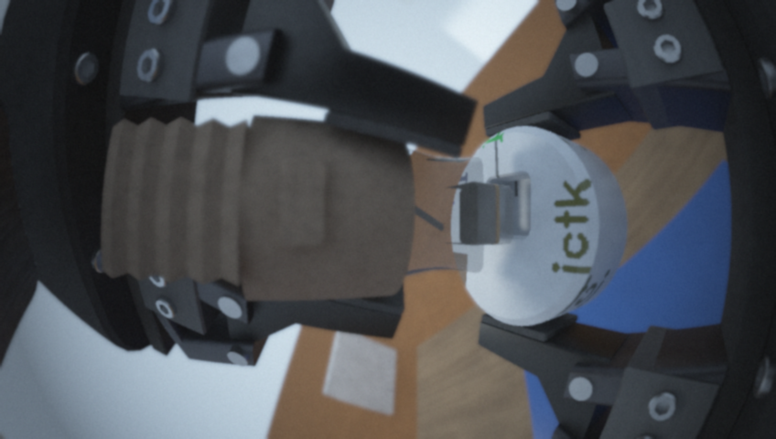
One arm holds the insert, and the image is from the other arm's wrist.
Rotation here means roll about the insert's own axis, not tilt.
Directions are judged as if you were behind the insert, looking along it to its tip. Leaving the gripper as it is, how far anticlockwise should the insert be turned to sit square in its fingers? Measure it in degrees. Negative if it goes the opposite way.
-29
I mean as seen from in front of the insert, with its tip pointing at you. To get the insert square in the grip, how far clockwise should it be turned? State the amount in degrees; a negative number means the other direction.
-29
